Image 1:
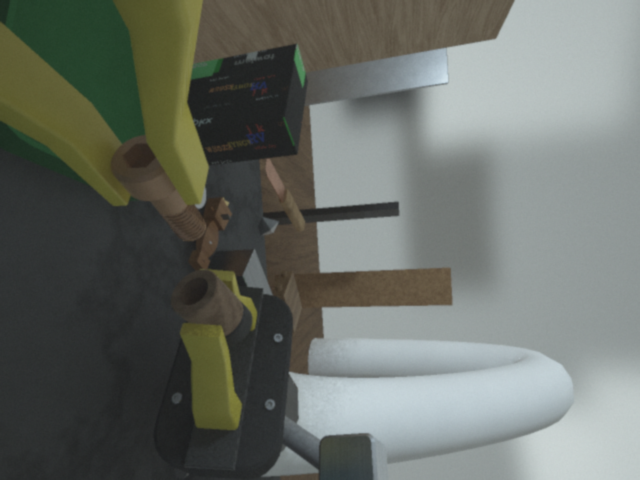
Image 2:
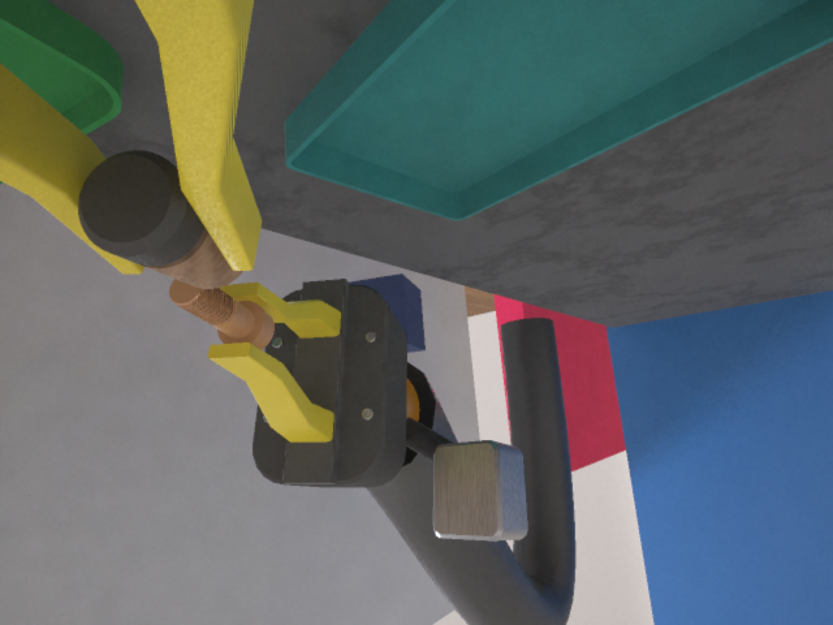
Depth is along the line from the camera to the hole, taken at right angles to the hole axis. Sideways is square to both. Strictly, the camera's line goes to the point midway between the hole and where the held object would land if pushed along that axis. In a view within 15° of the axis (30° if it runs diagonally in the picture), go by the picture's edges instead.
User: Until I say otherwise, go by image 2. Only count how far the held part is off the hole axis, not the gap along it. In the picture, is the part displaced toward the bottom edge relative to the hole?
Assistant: Yes
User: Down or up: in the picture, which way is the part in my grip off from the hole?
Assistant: down
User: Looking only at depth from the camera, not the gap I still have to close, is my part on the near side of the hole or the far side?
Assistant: It's on the far side.
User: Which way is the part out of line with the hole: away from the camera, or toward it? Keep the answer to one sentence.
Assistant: It is out of line away from the camera.
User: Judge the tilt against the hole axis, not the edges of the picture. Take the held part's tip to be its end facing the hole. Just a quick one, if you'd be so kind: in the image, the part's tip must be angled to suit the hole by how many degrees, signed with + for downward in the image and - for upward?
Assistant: +8.8°
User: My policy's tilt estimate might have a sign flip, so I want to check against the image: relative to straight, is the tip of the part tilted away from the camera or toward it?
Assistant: The tip is tilted away from the camera.
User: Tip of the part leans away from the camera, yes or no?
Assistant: Yes
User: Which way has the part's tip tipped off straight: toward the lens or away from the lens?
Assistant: Away from the lens, by 14.8°.
